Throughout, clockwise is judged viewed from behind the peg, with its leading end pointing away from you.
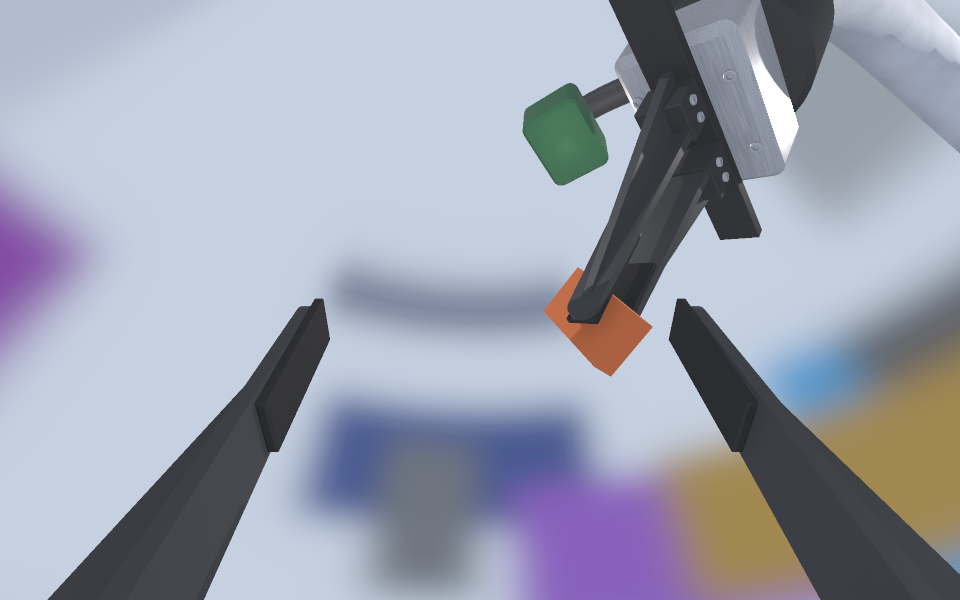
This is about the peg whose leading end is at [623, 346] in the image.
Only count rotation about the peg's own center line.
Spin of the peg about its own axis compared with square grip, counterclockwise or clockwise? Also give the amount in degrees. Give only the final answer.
16 degrees clockwise
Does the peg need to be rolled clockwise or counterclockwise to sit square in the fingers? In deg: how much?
16 degrees counterclockwise
